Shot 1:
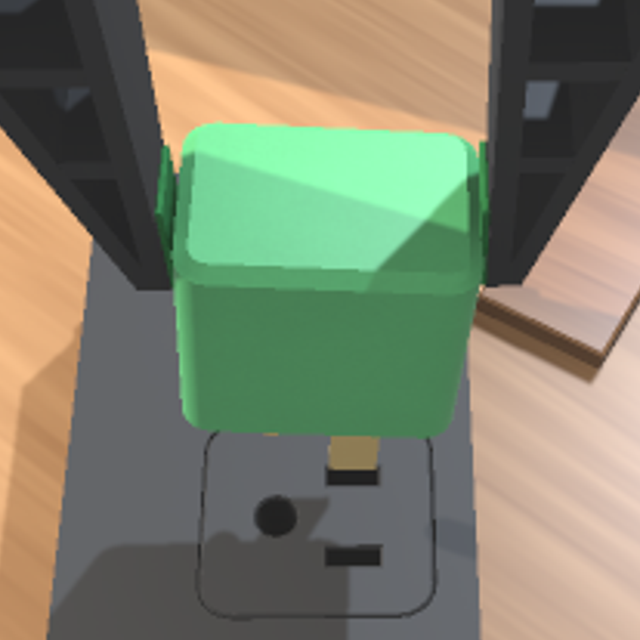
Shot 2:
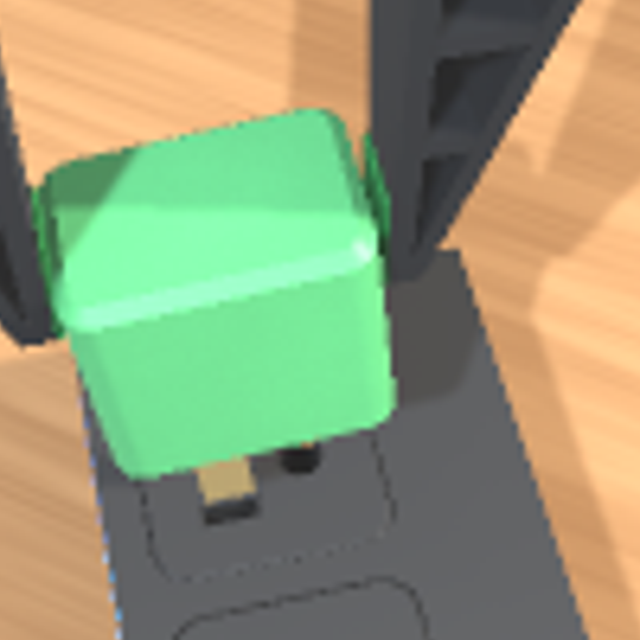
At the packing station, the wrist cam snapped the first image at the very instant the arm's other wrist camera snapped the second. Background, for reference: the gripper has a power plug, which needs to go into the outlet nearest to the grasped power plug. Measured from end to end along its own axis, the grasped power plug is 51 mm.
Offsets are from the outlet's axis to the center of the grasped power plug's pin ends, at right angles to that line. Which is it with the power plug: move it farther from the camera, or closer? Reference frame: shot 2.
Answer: Move it farther from the camera, 6 mm.

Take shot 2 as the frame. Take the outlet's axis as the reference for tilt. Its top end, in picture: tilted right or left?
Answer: left

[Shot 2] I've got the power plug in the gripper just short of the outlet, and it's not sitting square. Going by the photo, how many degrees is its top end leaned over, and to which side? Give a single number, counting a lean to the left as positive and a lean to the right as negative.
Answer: 3.4°

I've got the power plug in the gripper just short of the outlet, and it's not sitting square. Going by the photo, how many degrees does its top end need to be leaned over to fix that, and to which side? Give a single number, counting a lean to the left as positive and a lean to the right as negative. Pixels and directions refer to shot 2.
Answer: -3.4°
